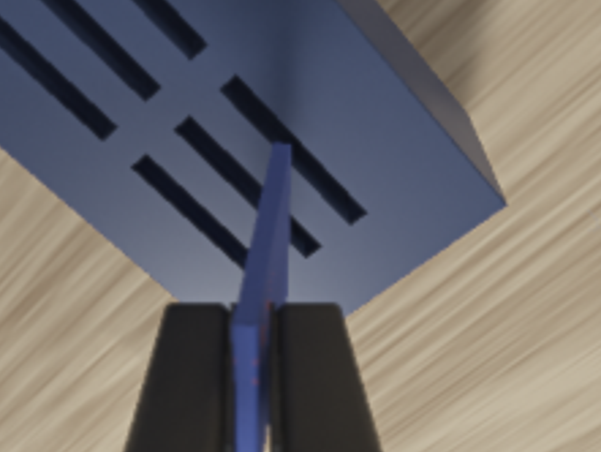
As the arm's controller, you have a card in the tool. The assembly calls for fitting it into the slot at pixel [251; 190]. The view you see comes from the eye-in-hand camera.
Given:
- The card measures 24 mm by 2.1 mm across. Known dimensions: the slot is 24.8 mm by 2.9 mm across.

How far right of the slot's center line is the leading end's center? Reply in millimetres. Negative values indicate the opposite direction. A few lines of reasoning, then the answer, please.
Leading end at x=280, y=231, slot at x=251, y=190
Gap along the axis ≈ 6.3 mm
Pushed straight in, it lands at x=279, y=205
Its miss has a component of 28.2 px right
Scale that way ≈ 7.92 px/mm
Offset = 28.2 / 7.92 = 3.6 mm
Answer: 3.6
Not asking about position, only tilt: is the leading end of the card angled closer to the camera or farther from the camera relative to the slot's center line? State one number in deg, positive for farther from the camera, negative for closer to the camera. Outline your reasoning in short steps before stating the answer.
If it were straight, the card would be seen about 31° from end-on
It's seen about 35° from end-on
Its back end leans 35 - 31 = 4° farther from the camera, so its leading end points closer to the camera
Answer: -4
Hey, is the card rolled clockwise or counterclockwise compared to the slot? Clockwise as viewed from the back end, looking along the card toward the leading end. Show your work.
Across its leading end, its midline runs from x=272, y=230 to x=289, y=231
Matched to the slot, that would run from x=274, y=235 to x=287, y=226
So it's rolled about 42° clockwise
Answer: Clockwise
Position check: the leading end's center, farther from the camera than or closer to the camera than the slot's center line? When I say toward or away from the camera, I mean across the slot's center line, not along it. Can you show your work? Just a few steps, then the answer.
Leading end at x=280, y=231, slot at x=251, y=190
Gap along the axis ≈ 6.3 mm
Pushed straight in, it lands at x=279, y=205
Its miss has a component of 15.5 px farther from the camera
Scale that way ≈ 7.01 px/mm
Offset = 15.5 / 7.01 = 2.2 mm
Answer: Farther
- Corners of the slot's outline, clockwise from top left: x=172, y=129, x=190, y=114, x=323, y=246, x=306, y=259
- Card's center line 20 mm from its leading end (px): x=260, y=338
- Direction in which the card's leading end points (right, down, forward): [0.13, -0.65, 0.75]
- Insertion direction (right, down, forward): [0.00, -0.61, 0.79]
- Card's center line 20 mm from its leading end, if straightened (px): x=285, y=330
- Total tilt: 8°
